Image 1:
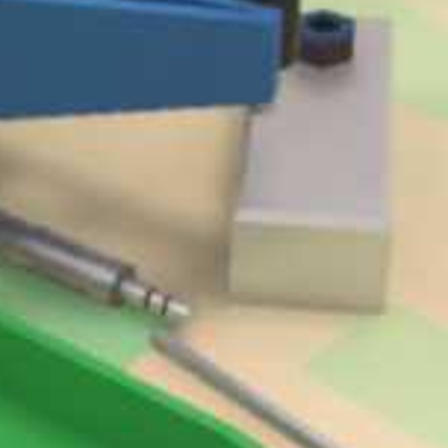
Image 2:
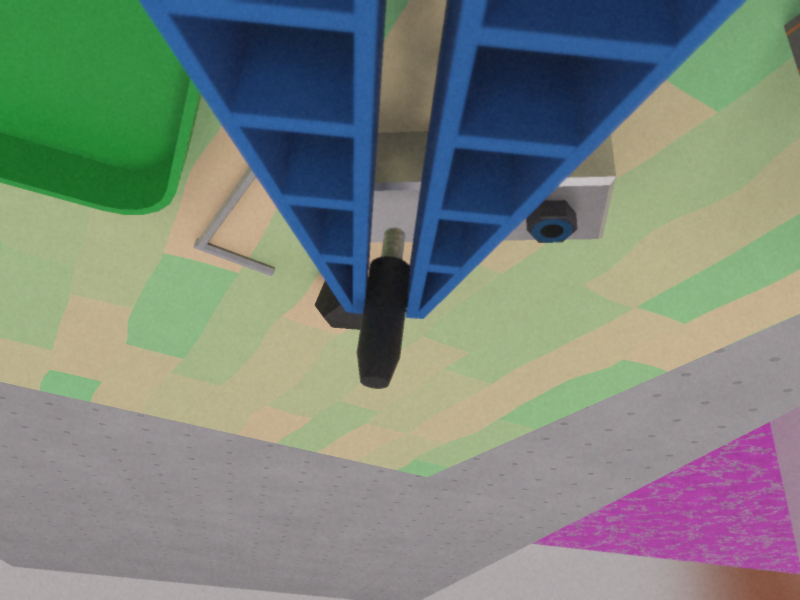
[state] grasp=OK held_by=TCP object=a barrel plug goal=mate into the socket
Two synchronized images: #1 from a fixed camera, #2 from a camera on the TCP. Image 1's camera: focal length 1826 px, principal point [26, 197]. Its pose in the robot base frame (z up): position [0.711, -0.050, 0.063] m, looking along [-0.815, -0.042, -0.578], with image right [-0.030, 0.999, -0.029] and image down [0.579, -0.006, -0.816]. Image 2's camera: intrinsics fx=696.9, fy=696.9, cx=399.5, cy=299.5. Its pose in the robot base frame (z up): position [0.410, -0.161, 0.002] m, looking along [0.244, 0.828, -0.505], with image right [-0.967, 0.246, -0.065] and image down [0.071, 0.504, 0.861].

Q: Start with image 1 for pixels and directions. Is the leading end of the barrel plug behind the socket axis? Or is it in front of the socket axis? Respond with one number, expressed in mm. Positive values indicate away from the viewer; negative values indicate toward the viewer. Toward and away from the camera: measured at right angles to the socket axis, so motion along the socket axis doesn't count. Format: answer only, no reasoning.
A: -39.9
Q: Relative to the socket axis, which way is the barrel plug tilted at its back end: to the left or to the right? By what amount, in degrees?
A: Left, 1 degree
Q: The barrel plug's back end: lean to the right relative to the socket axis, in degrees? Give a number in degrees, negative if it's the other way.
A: -1
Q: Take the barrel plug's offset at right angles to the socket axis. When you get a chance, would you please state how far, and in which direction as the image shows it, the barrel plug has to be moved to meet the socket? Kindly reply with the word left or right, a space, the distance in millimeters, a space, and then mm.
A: right 9.4 mm
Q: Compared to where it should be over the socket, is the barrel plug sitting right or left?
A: left
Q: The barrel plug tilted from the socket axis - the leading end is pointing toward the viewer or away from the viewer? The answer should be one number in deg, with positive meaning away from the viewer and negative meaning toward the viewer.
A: 2
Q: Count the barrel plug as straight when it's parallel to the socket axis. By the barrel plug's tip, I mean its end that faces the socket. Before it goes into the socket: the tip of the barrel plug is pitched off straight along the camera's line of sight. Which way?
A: Away from the lens
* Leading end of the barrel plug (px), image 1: [264, 110]
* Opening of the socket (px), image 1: [323, 24]
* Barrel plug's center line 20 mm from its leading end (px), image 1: [268, 7]
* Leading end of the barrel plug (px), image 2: [395, 231]
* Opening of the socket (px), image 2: [552, 231]
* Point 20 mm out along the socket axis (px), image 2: [555, 296]
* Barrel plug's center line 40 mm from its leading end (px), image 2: [375, 374]
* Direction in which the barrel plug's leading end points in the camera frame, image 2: [0.11, -0.86, 0.51]
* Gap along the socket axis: 6.0 mm
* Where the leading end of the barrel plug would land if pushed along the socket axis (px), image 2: [396, 213]
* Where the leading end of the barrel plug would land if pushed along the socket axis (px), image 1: [262, 140]
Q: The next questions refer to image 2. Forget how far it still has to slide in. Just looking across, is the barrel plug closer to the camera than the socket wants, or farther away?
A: closer
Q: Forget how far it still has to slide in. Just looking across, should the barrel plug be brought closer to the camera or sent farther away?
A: farther away
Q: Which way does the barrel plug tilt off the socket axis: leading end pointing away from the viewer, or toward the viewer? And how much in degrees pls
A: 0 degrees
